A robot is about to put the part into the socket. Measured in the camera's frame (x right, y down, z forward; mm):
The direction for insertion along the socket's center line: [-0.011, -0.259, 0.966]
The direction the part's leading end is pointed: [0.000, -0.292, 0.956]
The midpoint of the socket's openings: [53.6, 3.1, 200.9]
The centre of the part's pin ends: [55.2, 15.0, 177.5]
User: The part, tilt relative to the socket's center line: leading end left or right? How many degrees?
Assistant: right, 0.7°
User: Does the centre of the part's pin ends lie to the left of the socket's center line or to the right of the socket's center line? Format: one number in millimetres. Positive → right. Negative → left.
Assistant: +1.3
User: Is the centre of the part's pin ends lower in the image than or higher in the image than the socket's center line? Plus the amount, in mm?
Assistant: lower, 5.4 mm
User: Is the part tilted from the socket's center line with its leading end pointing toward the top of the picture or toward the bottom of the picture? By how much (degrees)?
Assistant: up, 2.0°
